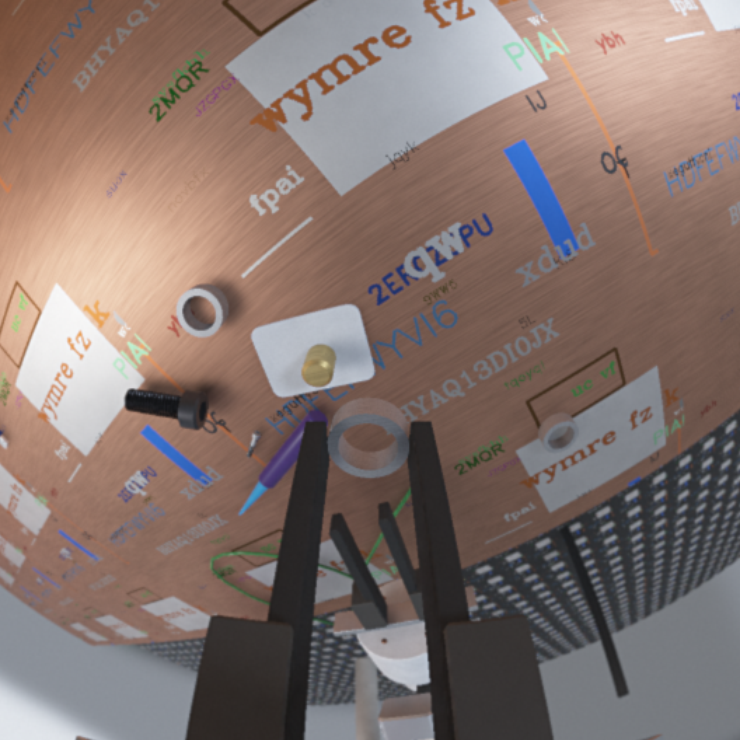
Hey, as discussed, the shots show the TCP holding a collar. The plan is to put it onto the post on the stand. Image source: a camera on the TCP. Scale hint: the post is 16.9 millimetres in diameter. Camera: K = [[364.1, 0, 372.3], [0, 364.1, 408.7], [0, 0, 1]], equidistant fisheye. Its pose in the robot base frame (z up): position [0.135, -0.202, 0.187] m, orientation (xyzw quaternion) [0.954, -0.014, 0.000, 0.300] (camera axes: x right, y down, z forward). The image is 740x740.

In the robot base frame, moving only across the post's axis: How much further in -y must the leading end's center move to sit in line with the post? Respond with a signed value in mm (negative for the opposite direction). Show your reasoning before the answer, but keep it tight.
Move right ≈ -25.4 mm, along [0.98, -0.18, 0.00]
Move away from the camera ≈ 12.7 mm, along [-0.18, -0.98, 0.00]
y: -25.4 × -0.18 + 12.7 × -0.98 = -7.9 mm
So: 7.9
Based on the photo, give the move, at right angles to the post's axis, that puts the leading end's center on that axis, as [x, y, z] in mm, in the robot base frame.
[-27.3, -7.9, 0.0]
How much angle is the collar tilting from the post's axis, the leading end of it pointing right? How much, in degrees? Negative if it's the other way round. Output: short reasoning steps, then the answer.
Leading end at (369, 430)
10 mm back along its center line: (368, 447)
If it were straight, that would be at (369, 448)
The difference has a component of 1.7 px left
At about 2.87 px/mm, that's 1.7 / 2.87 = 0.6 mm
Its back end leans asin(0.6 / 10) = 3° that way, so its leading end points right
So: 3
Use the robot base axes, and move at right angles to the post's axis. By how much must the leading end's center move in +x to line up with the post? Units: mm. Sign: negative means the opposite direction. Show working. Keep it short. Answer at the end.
Move right ≈ -25.4 mm, along [0.98, -0.18, 0.00]
Move away from the camera ≈ 12.7 mm, along [-0.18, -0.98, 0.00]
x: -25.4 × 0.98 + 12.7 × -0.18 = -27.2 mm
So: -27.2
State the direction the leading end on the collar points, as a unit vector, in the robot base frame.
[0.05, -0.04, -1.00]
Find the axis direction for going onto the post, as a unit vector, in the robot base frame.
[0.00, 0.00, -1.00]
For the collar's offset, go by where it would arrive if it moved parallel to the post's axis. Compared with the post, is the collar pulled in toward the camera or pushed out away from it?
Pulled in
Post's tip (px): (316, 375)
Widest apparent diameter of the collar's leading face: 77 px
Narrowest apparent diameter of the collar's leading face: 62 px
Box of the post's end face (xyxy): [304, 364, 329, 386]
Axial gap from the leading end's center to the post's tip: 56.4 mm
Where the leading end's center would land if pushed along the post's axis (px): (369, 360)
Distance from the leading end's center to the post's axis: 28.4 mm
